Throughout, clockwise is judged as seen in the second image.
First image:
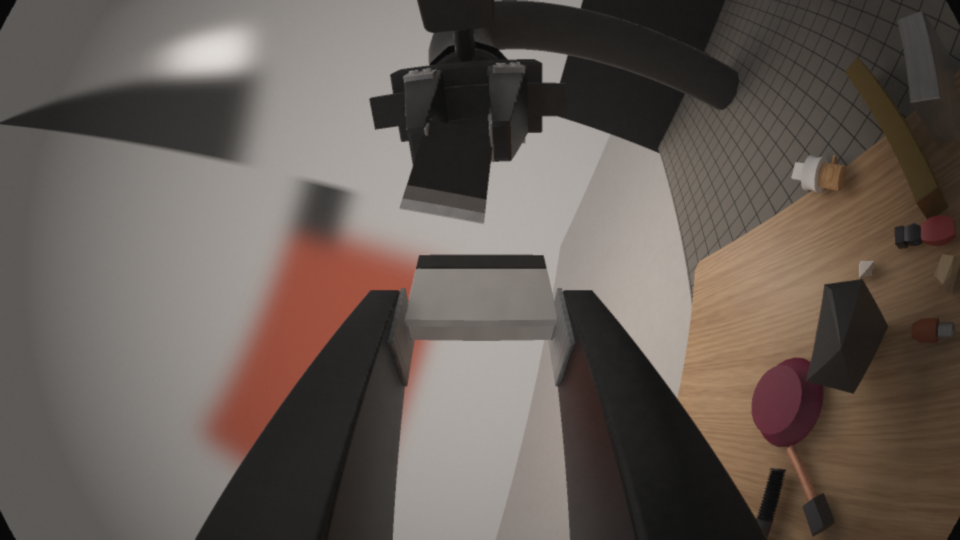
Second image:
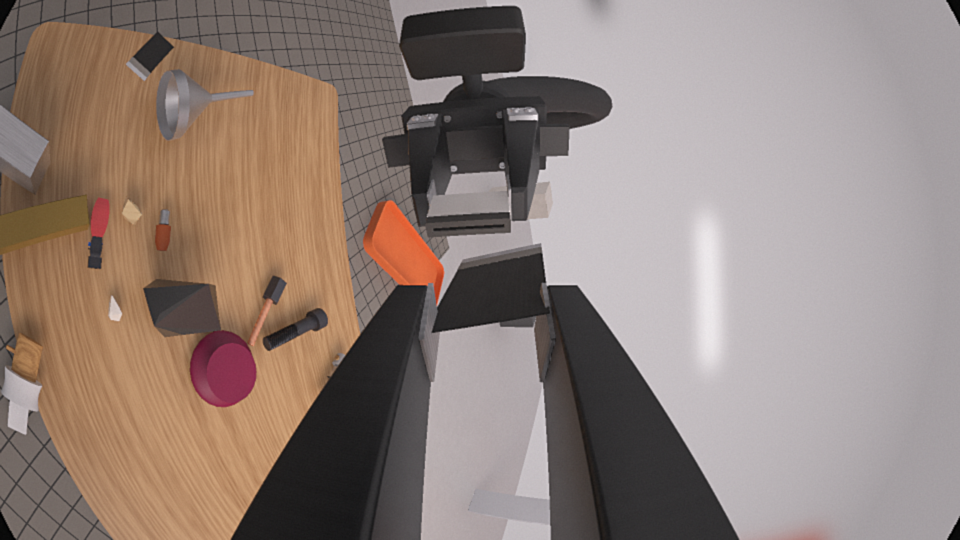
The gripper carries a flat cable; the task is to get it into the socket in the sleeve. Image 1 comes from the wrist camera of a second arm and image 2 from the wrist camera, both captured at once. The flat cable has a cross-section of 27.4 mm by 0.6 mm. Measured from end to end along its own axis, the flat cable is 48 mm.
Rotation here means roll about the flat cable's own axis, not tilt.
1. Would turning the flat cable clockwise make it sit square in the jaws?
Yes
